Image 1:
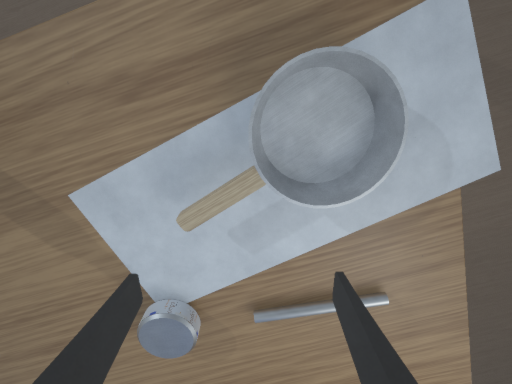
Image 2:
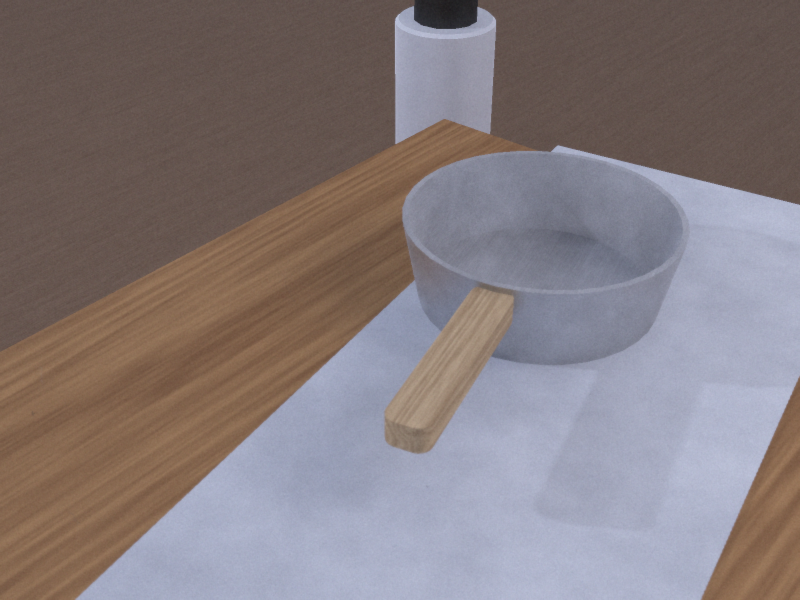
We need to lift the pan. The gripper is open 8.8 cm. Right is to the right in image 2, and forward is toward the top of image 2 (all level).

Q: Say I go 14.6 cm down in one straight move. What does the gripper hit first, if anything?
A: Nothing
